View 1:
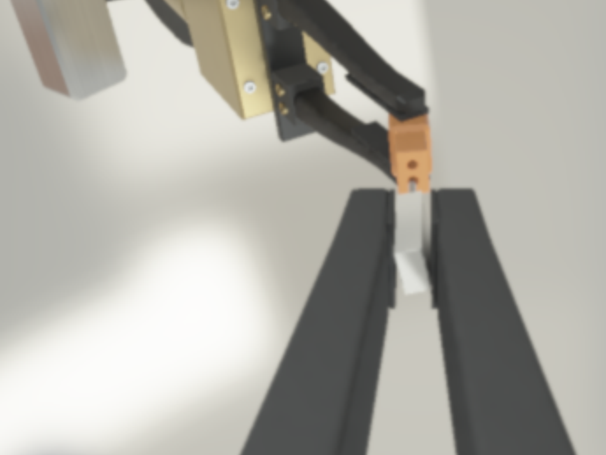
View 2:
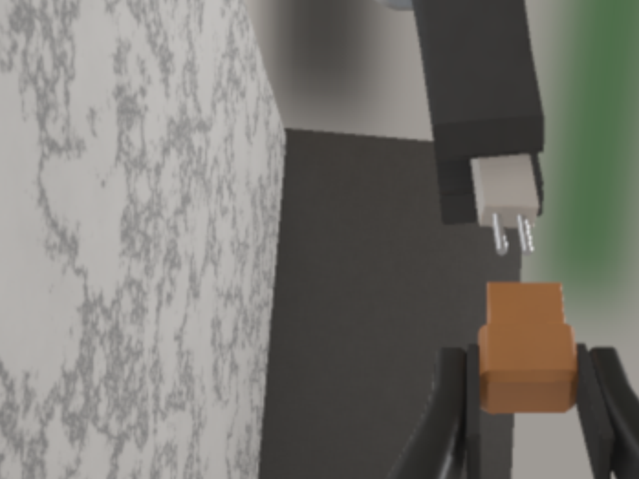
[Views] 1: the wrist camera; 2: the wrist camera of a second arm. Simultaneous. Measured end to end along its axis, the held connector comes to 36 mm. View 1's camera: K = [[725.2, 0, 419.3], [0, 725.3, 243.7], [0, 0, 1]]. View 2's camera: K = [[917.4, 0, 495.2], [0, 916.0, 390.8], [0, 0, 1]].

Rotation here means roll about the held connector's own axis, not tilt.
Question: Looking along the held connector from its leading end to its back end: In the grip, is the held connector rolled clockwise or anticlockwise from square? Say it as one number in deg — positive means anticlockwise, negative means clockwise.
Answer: -12
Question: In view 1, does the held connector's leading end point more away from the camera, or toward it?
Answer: away
